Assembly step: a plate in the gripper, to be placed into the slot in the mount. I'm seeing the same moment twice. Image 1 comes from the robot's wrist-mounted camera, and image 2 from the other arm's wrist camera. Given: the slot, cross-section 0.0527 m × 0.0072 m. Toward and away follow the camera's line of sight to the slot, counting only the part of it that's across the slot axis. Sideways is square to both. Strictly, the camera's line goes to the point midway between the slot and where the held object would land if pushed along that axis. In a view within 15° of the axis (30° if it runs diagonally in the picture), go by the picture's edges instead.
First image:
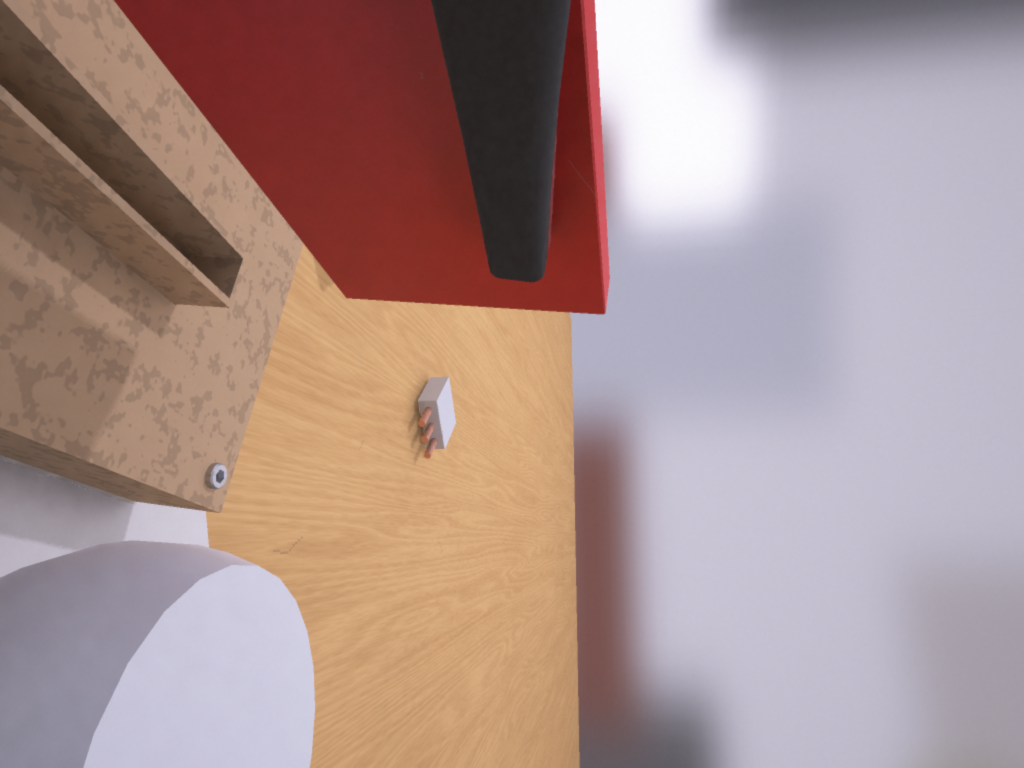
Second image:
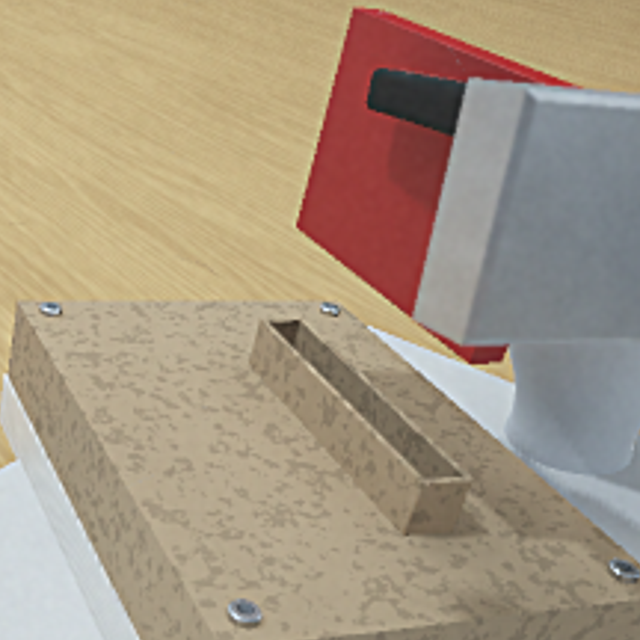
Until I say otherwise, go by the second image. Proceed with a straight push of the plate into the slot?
Yes. It's lined up and straight, so guide it straight in.
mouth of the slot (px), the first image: x=120, y=162
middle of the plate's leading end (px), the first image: x=264, y=165
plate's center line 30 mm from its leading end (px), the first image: x=522, y=171
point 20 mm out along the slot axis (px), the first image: x=272, y=165
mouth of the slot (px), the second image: x=354, y=389
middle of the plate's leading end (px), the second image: x=386, y=288
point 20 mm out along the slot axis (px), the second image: x=388, y=282
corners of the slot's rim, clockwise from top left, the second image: x=267, y=320, x=300, y=320, x=463, y=476, x=424, y=478
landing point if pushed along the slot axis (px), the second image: x=354, y=389
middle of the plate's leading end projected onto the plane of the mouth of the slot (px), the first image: x=121, y=162
